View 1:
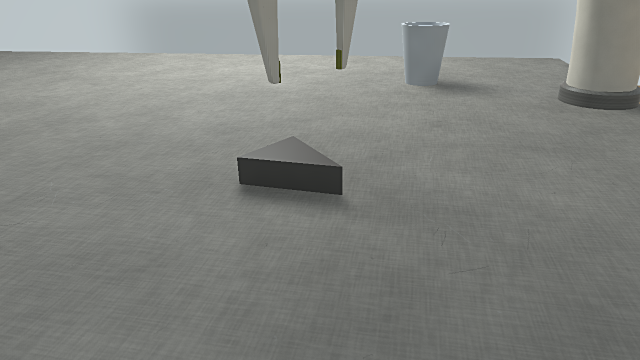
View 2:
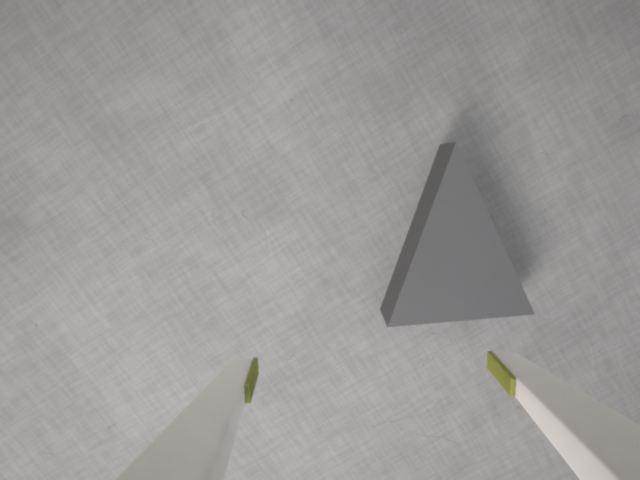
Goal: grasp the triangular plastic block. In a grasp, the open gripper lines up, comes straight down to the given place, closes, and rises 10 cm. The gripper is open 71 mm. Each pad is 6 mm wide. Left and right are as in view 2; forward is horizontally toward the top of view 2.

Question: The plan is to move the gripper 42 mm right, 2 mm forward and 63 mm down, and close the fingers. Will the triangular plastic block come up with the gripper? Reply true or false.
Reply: true
